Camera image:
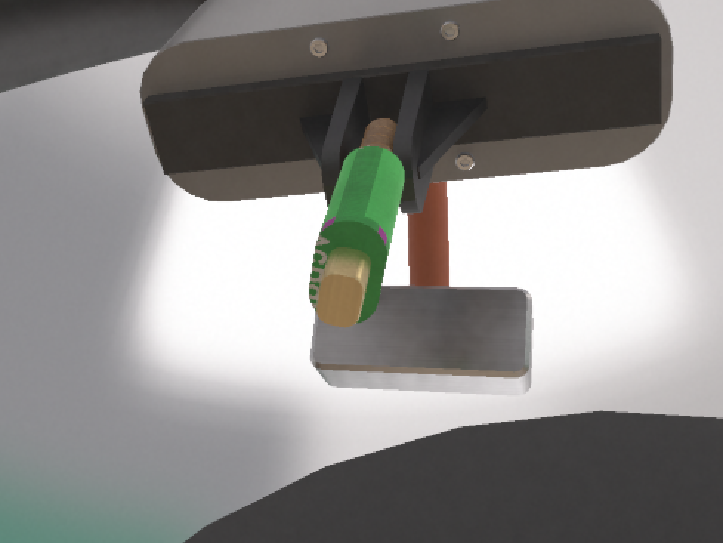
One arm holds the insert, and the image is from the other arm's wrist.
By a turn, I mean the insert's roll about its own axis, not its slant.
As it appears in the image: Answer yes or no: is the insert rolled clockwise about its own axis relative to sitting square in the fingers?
yes

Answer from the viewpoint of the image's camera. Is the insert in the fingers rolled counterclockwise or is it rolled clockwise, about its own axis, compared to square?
clockwise

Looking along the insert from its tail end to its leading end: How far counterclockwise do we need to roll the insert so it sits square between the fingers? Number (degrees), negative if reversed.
-19
